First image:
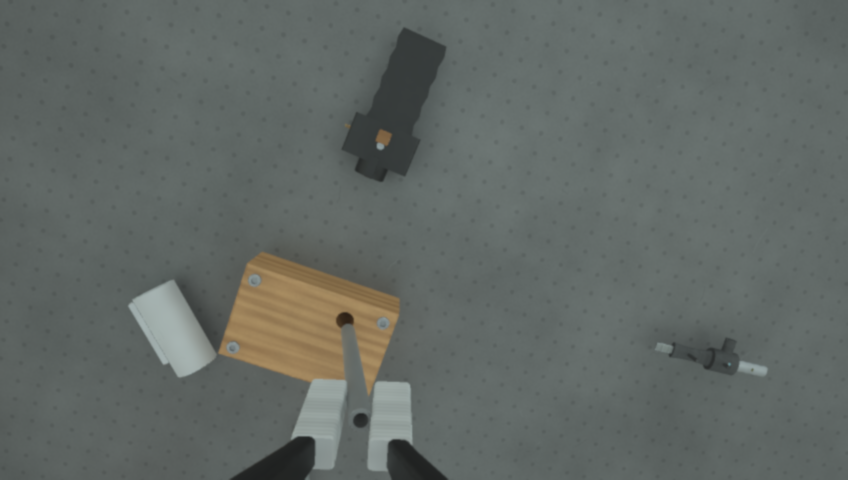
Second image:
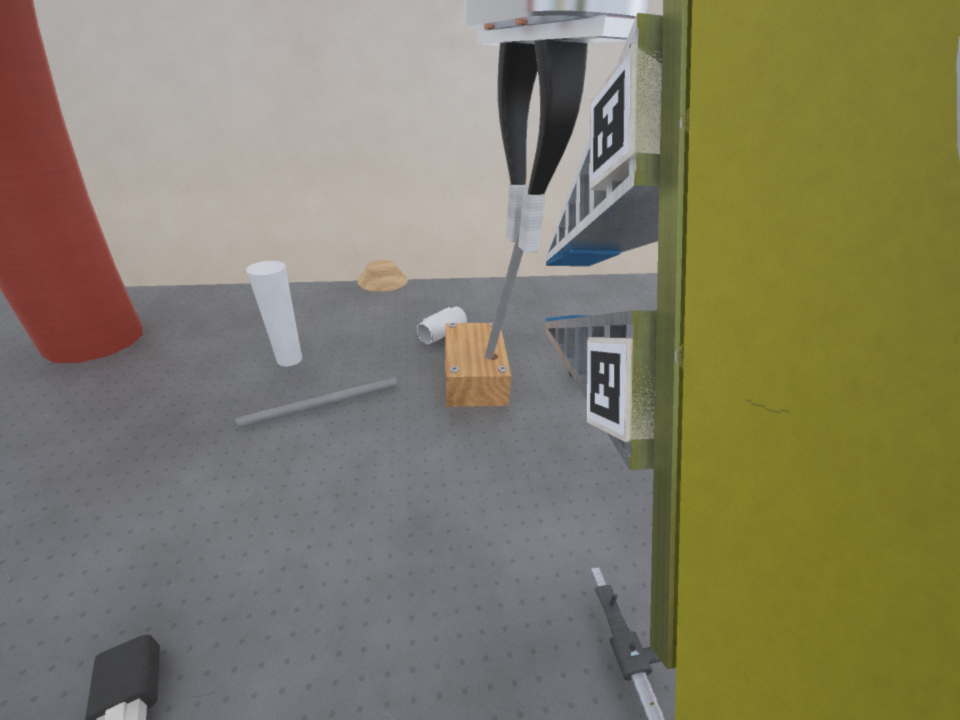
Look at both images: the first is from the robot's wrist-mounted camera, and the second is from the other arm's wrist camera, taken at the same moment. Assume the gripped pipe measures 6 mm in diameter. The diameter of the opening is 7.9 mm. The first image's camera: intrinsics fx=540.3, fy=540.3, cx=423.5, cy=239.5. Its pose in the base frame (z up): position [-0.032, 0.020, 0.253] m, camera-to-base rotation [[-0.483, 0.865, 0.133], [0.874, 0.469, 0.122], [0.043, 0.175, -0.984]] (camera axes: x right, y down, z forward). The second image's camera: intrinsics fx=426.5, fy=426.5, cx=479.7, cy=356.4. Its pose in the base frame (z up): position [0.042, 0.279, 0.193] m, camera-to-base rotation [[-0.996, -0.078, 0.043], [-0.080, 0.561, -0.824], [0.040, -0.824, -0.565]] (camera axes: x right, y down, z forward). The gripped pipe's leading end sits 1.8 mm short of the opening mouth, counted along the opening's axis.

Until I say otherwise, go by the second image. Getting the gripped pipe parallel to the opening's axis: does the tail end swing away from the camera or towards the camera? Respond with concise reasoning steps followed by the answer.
Leading end at (488, 356)
50 mm back along its center line: (506, 293)
If it were straight, that would be at (492, 289)
The difference has a component of 2.0 px towards the camera
At about 0.71 px/mm, that's 2.0 / 0.71 = 2.8 mm
Its tail end leans asin(2.8 / 50) = 3° that way, so its leading end points away from the camera
Answer: away
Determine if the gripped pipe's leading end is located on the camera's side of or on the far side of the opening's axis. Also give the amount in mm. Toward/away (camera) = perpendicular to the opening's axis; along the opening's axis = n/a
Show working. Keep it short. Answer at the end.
The second image: leading end at (488, 356), opening at (493, 356)
The first image: leading end at (347, 330), opening at (345, 320)
Let g be the gap along the axis, d the offset away from the second image's camera, and s the offset to the right in the second image
s ≈ -2.9 mm
In the second image it looks -0.3 mm out along the axis: 0.83 g + 0.56 d = -0.3
In the first image it looks 2.5 mm across the axis (right is positive): -0.99 d + 0.17 s = 2.5
Solving: g = 1.7 mm, d = -3.0 mm
Answer: camera's side, 3.0 mm
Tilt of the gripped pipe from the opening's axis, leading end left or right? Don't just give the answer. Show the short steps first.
Leading end at (488, 356)
50 mm back along its center line: (506, 293)
If it were straight, that would be at (492, 289)
The difference has a component of 13.6 px right
At about 1.63 px/mm, that's 13.6 / 1.63 = 8.3 mm
Its tail end leans asin(8.3 / 50) = 10° that way, so its leading end points left
Answer: left
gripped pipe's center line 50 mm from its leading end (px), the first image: (352, 362)
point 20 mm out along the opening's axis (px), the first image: (339, 336)
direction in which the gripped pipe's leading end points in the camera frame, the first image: [-0.17, -0.05, 0.98]
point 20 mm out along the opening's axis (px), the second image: (494, 331)
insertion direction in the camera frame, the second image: [-0.04, 0.82, 0.57]
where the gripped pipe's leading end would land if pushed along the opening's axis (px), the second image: (488, 358)
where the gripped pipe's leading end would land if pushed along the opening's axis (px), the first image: (348, 329)
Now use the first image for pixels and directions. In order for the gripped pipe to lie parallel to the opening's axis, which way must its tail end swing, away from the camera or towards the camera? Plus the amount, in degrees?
away, 9°
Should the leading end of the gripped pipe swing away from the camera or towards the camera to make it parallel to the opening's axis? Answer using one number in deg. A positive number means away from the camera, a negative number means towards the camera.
-9
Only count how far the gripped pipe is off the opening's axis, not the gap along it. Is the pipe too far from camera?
Yes
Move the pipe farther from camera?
No
